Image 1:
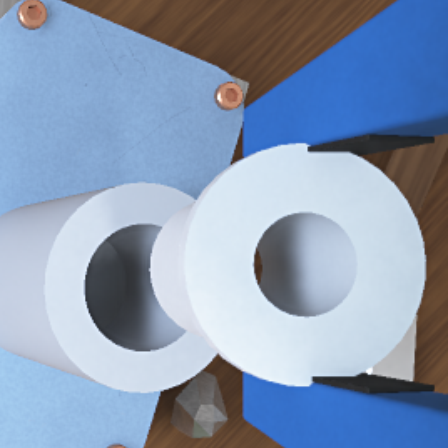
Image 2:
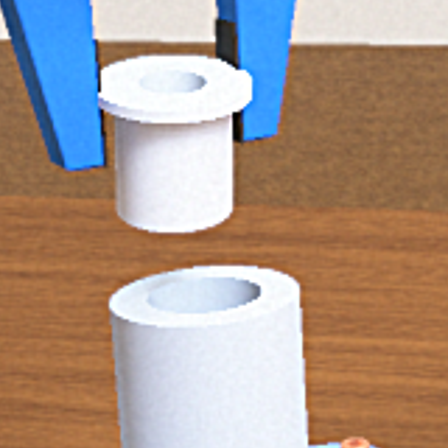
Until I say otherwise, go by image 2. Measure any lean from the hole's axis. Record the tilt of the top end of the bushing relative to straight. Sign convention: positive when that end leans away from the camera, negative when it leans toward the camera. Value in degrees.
-10°
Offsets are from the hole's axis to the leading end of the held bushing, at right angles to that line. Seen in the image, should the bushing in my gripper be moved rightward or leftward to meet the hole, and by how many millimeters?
Rightward, 4 mm
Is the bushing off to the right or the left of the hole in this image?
The left
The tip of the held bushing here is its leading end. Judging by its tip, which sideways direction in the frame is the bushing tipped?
Left
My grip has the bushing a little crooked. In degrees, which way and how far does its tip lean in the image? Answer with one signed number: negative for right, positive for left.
3°
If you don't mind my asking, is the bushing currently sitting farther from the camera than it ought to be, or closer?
farther
